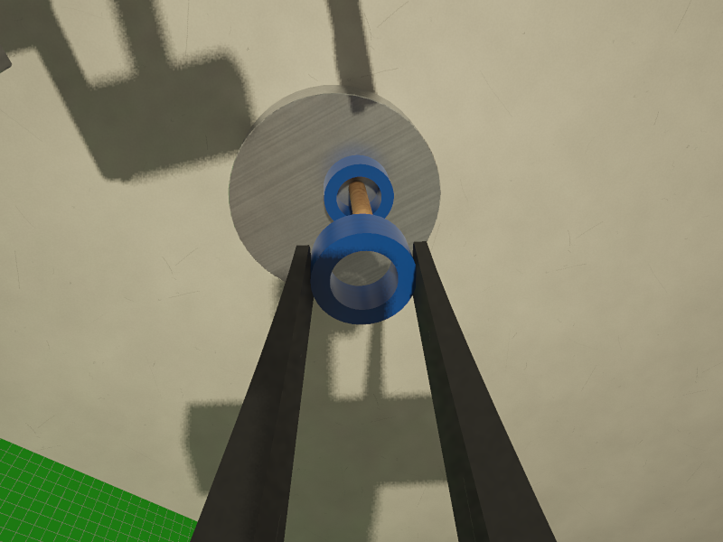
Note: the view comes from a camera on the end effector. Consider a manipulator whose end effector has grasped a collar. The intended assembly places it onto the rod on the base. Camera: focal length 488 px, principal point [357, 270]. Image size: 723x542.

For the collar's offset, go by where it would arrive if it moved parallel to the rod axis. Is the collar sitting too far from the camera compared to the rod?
No

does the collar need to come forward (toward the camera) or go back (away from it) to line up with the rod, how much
back, 7 mm

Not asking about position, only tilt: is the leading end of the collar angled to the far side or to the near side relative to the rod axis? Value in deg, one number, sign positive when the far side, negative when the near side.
0

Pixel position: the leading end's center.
[360, 258]

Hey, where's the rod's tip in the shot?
[363, 219]

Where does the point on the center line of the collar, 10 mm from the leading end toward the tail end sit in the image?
[363, 275]

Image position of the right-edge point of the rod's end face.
[369, 218]

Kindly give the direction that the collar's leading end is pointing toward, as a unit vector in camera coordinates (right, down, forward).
[-0.08, -0.50, 0.86]

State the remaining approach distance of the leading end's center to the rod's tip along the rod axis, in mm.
44 mm

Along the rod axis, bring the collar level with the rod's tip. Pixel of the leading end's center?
[350, 204]
